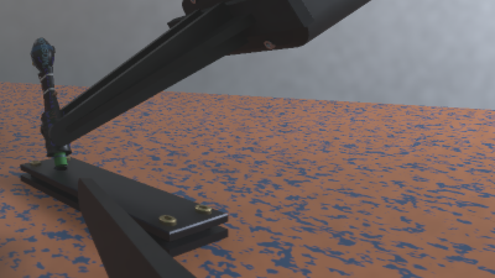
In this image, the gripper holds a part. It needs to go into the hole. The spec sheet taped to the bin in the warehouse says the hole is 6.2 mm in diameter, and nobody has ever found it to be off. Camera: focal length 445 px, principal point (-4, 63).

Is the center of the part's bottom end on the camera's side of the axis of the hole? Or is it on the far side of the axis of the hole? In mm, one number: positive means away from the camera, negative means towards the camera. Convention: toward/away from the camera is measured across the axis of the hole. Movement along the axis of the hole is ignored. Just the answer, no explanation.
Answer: -1.4
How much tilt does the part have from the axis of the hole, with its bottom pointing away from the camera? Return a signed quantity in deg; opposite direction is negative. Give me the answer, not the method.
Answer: -29
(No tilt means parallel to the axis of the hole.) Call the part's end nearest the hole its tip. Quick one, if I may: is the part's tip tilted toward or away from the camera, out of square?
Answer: Toward
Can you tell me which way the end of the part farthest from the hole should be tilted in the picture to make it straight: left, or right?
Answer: Right
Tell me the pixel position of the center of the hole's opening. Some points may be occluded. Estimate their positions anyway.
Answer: (60, 168)
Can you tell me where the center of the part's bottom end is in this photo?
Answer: (61, 165)
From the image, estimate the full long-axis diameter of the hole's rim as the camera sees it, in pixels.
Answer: 14 px
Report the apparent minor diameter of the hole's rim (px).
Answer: 4 px
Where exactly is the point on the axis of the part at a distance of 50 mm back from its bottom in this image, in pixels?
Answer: (44, 68)
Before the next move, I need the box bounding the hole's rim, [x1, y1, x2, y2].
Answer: [54, 166, 67, 170]
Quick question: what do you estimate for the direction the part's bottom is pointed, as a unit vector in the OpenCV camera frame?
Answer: [0.10, 0.89, -0.44]
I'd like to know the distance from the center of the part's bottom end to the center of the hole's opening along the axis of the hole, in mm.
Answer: 1.7 mm
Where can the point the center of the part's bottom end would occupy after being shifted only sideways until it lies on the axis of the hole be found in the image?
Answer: (60, 164)
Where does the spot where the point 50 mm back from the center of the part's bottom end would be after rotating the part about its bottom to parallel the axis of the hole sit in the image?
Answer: (59, 57)
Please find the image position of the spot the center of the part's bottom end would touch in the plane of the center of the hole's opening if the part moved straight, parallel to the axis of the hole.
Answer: (61, 169)
